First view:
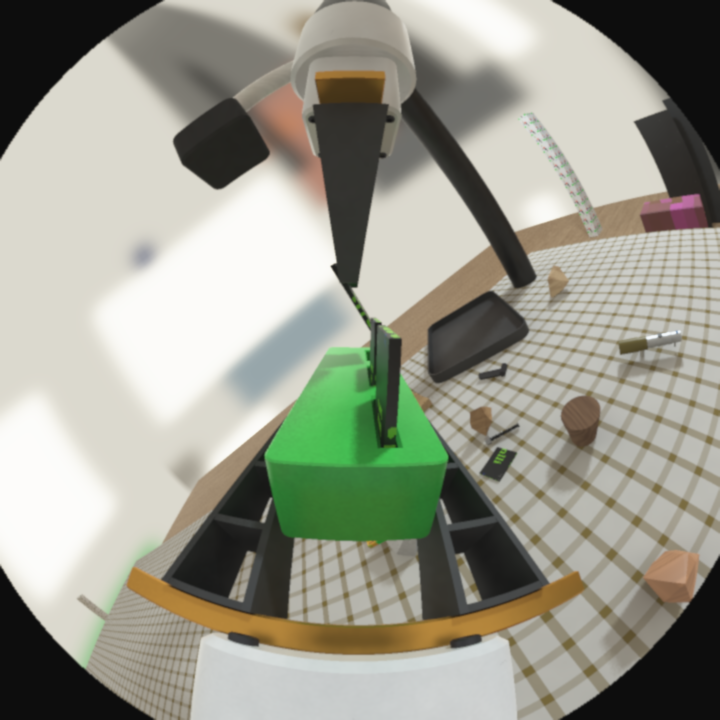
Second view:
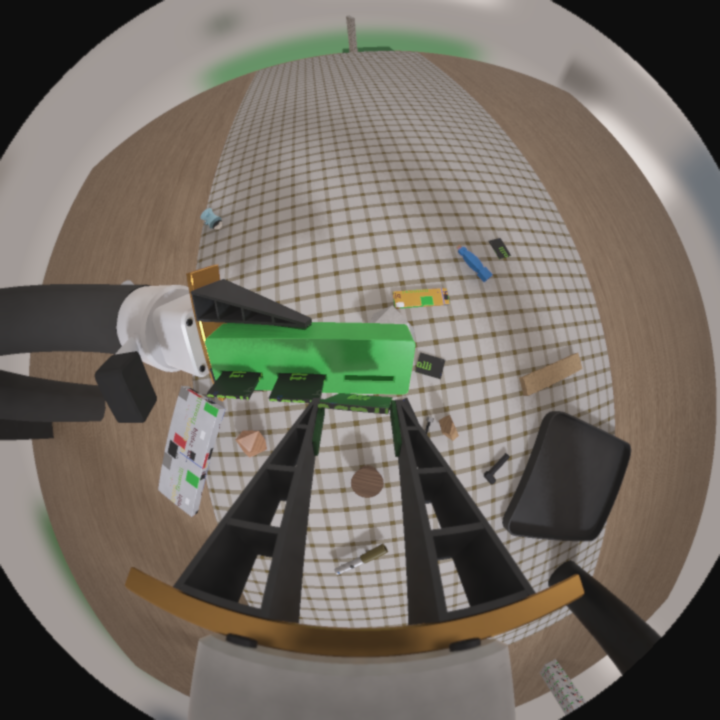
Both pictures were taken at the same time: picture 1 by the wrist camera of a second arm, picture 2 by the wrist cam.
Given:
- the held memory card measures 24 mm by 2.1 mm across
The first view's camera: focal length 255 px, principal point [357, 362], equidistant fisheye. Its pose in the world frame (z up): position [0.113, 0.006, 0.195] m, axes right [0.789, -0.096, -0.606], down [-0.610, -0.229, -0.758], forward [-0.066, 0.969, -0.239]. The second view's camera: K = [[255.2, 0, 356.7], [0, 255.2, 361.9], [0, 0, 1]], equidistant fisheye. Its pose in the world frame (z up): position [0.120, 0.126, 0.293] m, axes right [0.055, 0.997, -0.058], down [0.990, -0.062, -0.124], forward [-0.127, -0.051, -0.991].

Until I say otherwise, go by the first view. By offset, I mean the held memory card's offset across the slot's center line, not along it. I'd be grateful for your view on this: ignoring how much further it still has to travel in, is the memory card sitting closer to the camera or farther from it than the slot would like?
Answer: closer
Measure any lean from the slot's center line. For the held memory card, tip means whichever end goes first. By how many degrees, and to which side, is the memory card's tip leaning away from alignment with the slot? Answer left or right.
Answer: 31 degrees, right
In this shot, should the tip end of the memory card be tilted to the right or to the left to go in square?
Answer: It should be tilted to the left.
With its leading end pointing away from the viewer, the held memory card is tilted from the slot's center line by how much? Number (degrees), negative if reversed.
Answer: +13
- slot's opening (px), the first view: [369, 354]
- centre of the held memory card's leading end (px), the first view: [369, 323]
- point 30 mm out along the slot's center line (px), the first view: [370, 292]
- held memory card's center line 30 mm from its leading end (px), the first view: [335, 267]
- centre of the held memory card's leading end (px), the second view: [365, 397]
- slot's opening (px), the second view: [369, 378]
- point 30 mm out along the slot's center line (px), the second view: [371, 420]
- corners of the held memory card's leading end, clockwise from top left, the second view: [340, 392], [392, 397], [392, 401], [339, 397]
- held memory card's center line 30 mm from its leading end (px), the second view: [353, 407]
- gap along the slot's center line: 15.3 mm
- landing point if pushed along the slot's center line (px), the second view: [365, 378]
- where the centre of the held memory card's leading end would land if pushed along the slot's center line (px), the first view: [369, 355]
